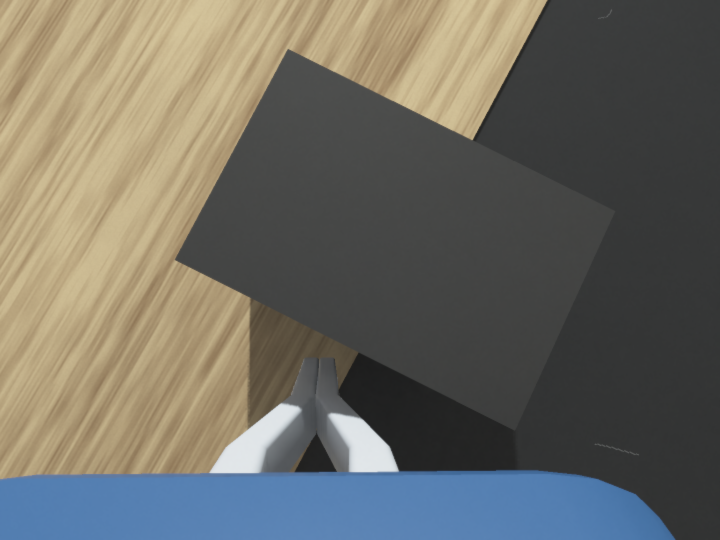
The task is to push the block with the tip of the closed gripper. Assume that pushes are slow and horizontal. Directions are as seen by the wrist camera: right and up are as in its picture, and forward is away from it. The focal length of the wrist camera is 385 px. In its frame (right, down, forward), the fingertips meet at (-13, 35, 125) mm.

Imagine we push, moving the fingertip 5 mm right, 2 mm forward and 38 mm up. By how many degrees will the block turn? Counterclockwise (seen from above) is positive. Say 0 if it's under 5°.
-21
